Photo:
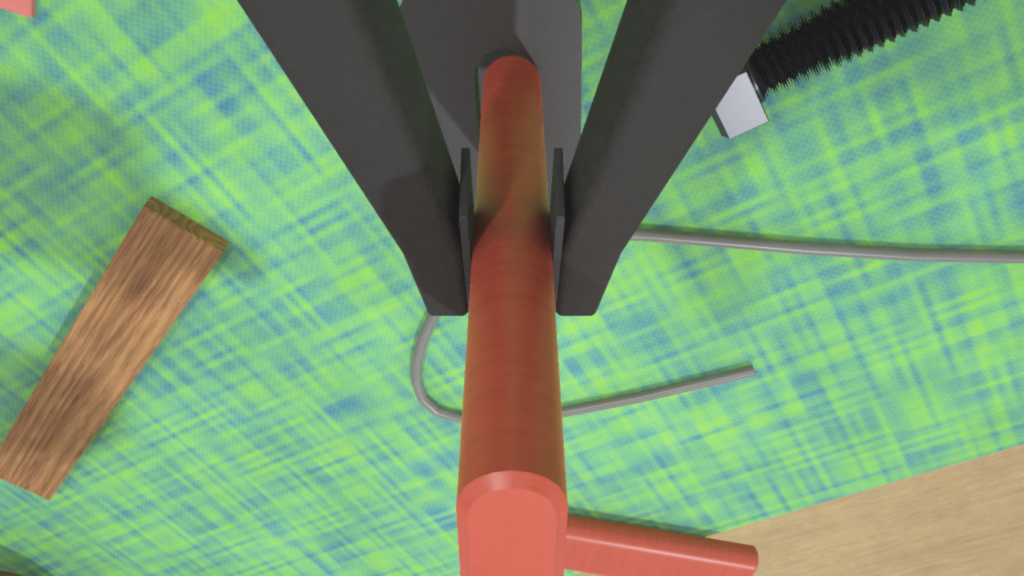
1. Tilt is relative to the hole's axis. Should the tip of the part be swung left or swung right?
It should be swung right.
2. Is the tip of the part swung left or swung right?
It's swung left.
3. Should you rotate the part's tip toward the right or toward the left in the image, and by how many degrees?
Toward the right, 3°
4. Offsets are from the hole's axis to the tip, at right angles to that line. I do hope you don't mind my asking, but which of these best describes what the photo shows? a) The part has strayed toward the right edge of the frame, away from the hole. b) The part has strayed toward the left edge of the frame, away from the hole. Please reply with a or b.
a
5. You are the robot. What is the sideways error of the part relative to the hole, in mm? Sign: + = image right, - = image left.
+1.1 mm
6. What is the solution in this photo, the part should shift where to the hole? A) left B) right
A
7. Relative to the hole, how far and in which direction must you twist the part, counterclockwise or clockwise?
Twist it 2° counterclockwise.
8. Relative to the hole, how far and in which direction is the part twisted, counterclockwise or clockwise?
It's twisted 2° clockwise.
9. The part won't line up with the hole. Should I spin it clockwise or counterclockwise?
Spin it 2° counterclockwise.
